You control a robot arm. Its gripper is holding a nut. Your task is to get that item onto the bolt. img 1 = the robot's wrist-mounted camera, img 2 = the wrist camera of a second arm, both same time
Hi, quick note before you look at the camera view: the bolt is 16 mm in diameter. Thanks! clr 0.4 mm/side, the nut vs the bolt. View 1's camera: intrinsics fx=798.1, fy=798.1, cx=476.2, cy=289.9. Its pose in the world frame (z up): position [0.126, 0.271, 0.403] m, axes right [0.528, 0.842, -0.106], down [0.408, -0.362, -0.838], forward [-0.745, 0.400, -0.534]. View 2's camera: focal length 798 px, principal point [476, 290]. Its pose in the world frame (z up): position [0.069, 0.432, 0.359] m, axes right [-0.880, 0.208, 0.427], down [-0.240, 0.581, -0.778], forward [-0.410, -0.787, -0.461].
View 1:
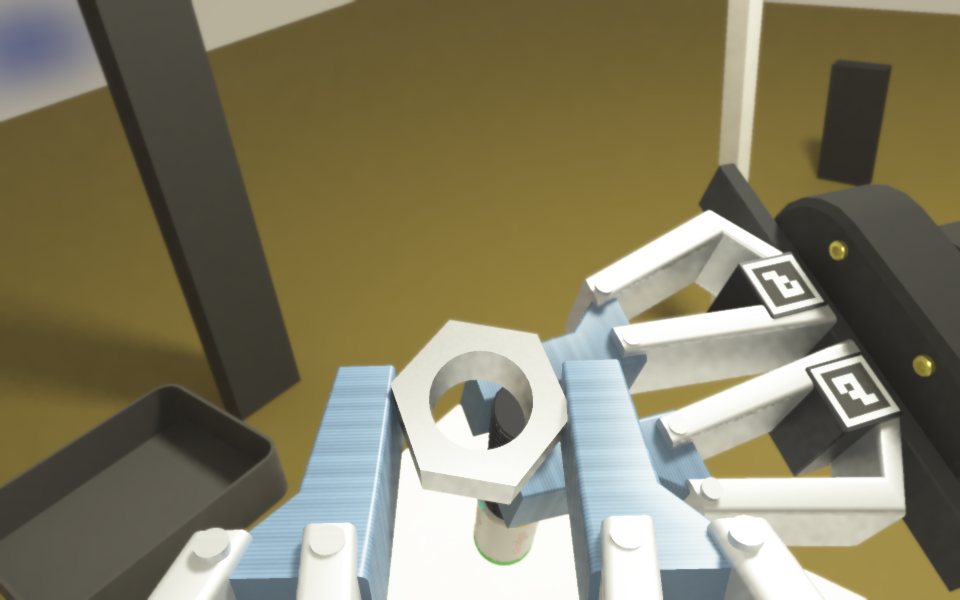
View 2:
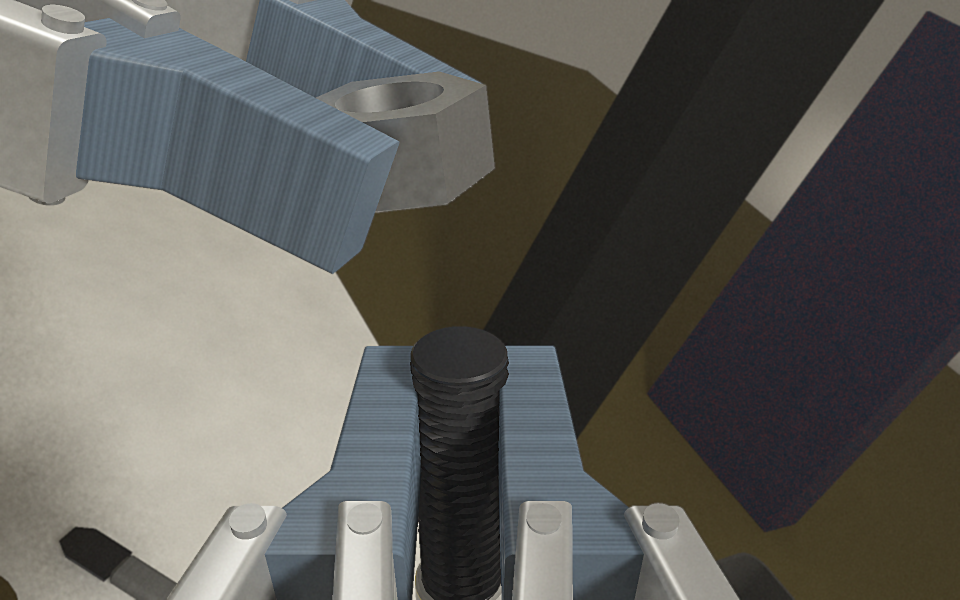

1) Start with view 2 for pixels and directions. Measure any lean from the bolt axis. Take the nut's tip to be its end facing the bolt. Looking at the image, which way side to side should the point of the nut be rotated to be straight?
Left

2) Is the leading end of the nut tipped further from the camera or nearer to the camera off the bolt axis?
nearer

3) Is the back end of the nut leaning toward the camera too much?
No

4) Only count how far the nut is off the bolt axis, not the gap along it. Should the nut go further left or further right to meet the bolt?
right

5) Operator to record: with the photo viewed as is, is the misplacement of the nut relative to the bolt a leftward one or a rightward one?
Leftward

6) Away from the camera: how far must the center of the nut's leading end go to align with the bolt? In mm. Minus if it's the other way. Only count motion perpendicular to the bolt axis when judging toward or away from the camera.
-16.0

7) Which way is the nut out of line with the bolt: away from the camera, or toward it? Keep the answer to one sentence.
It is out of line away from the camera.
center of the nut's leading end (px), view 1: [477, 424]
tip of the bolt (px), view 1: [529, 409]
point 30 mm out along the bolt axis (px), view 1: [544, 336]
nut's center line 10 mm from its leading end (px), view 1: [480, 406]
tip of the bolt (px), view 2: [459, 351]
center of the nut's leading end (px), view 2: [403, 180]
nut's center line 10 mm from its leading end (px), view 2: [393, 119]
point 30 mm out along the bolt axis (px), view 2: [456, 172]
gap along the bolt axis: 22.5 mm
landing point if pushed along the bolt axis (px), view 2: [409, 300]
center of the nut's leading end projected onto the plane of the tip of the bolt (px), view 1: [474, 471]

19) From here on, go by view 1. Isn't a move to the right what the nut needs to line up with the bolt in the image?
Yes

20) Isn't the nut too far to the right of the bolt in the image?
No
